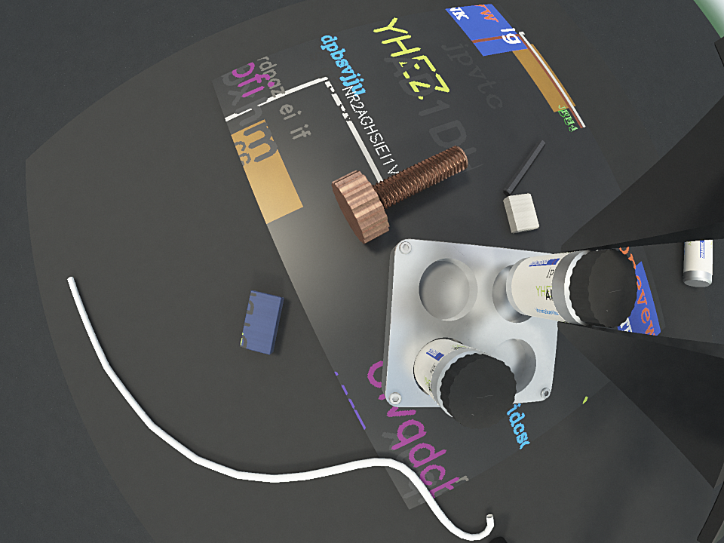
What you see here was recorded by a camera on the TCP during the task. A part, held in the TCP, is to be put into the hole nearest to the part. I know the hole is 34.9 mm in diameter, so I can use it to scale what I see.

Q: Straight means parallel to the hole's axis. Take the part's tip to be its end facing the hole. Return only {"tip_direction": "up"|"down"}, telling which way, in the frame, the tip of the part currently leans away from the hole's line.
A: {"tip_direction": "up"}

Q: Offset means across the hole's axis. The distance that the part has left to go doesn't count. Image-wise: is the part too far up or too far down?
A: Too far up

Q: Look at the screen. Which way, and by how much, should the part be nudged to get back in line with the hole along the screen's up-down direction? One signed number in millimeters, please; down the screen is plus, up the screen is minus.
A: +3.8 mm
